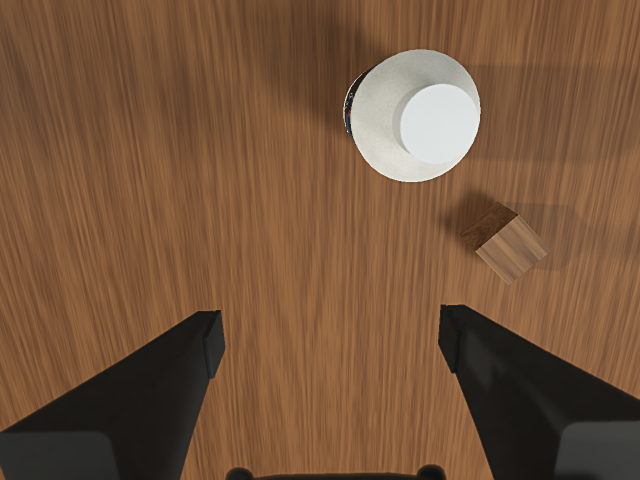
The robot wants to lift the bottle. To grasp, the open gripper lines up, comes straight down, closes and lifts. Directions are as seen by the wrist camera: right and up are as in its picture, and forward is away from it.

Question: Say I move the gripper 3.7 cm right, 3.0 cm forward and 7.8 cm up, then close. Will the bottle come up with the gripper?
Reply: Yes.
